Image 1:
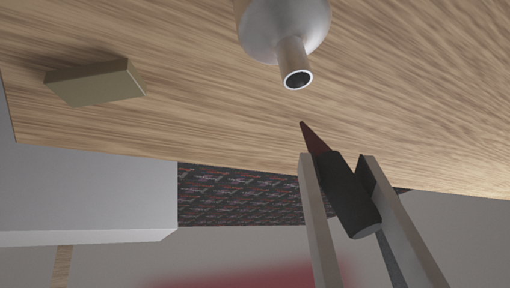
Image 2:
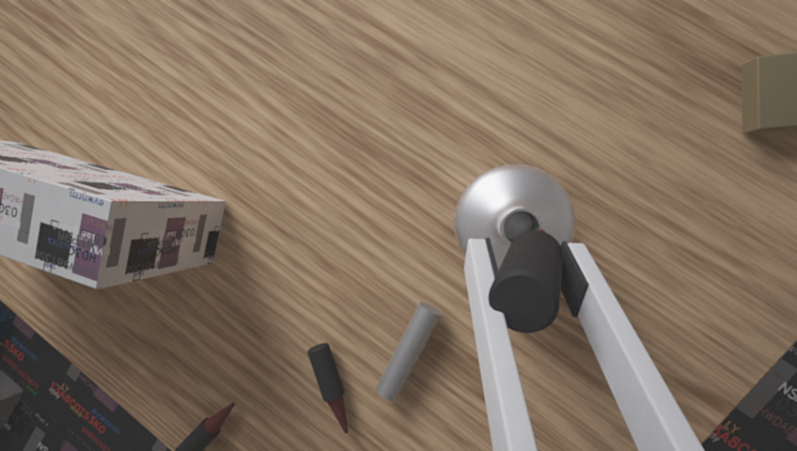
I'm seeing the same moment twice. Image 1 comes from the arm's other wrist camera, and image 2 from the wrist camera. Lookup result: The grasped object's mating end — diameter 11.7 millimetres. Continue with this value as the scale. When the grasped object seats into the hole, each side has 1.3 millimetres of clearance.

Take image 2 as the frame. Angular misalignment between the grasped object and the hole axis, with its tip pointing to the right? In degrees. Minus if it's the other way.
+11

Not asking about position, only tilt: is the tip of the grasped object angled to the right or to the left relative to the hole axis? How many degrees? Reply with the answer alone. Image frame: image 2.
Right, 11°

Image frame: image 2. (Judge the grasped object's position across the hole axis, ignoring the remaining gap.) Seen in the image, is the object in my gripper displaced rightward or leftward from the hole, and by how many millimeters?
Rightward, 4 mm

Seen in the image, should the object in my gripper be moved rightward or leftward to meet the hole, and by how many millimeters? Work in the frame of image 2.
Leftward, 4 mm

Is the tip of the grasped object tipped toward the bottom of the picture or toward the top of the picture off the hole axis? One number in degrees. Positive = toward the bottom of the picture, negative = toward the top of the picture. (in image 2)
-11
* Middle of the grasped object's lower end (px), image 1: (301,122)
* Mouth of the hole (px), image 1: (298,80)
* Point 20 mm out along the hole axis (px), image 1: (305,109)
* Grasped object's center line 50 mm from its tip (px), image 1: (353,206)
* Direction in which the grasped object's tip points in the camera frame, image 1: [-0.31, -0.73, 0.61]
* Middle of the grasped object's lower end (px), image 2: (541,232)
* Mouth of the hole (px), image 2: (521,228)
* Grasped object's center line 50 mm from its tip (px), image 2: (527,285)
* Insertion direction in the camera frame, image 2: [0.21, -0.06, 0.98]
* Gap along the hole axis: 27 mm
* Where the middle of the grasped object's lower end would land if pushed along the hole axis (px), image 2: (531,227)
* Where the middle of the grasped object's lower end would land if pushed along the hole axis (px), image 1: (290,81)
